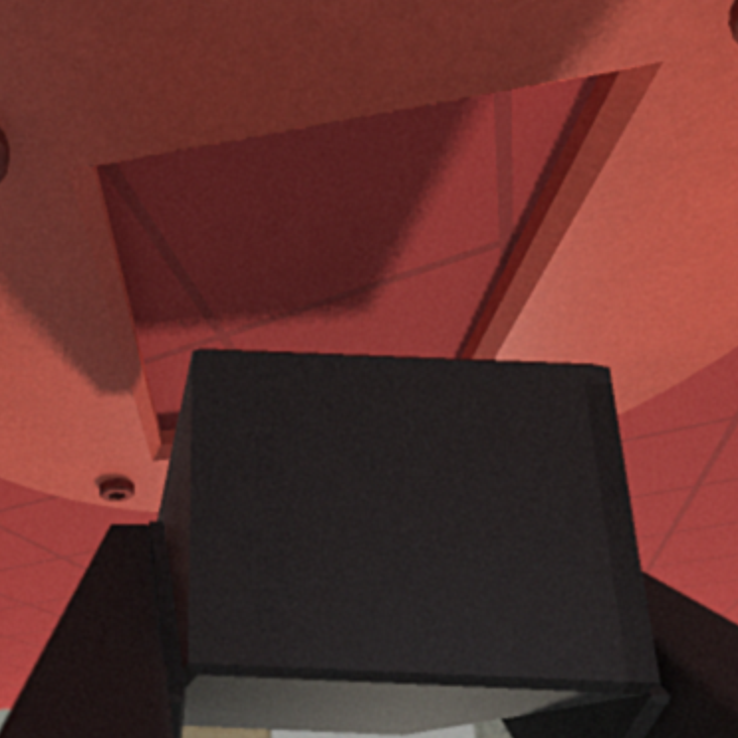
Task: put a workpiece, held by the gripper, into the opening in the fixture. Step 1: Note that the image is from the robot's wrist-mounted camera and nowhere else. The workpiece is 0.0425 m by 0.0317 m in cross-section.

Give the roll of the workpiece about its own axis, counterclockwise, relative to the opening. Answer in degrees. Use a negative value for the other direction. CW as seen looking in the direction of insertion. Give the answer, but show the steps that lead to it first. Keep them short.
Across its leading end, its midline runs from (174, 461) to (465, 473)
Matched to the opening, that would run from (174, 473) to (476, 461)
So it's rolled about 11° clockwise
=> -11
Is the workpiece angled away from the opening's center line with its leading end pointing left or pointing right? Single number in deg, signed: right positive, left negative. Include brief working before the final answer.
Leading end at (319, 467)
20 mm back along its center line: (326, 656)
If it were straight, that would be at (342, 656)
The difference has a component of 15.5 px left
At about 10.76 px/mm, that's 15.5 / 10.76 = 1.4 mm
Its back end leans asin(1.4 / 20) = 4° that way, so its leading end points right
=> 4
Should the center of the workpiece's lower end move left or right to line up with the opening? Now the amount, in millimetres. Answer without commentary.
1.1 mm right
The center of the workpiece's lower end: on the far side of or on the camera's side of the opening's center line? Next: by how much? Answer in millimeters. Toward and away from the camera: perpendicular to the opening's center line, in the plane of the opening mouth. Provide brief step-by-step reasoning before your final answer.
Leading end at (319, 467), opening at (314, 334)
Gap along the axis ≈ 12.6 mm
Pushed straight in, it lands at (306, 361)
Its miss has a component of 25.3 px away from the camera
Scale that way ≈ 5.23 px/mm
Offset = 25.3 / 5.23 = 4.8 mm
=> 4.8 mm to the far side
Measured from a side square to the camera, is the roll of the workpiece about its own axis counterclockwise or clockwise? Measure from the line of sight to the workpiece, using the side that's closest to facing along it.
Clockwise
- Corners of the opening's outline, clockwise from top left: (92, 182), (626, 87), (445, 424), (161, 455)
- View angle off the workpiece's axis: 66 deg
